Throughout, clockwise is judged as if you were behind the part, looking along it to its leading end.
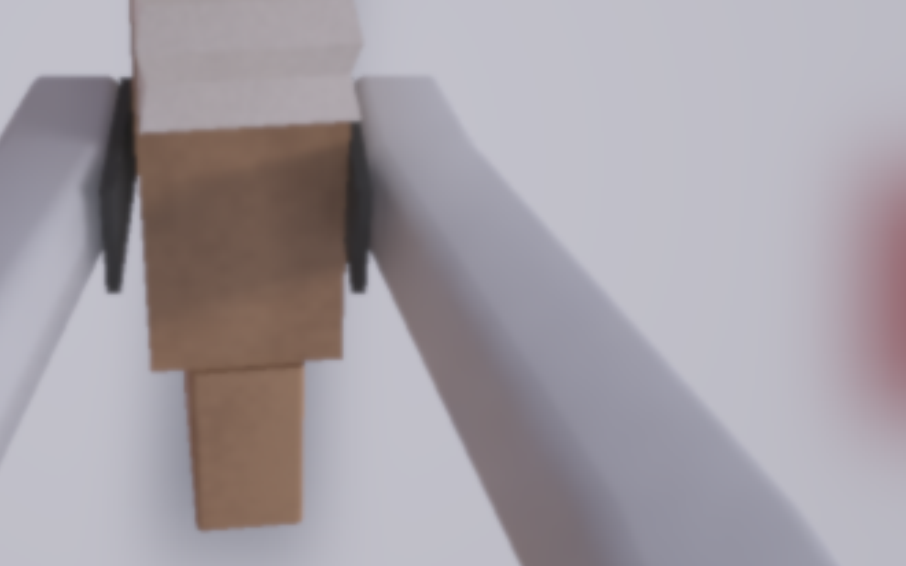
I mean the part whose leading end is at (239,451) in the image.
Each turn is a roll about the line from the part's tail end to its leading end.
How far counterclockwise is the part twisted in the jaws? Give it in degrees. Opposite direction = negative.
5
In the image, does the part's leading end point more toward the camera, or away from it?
Away
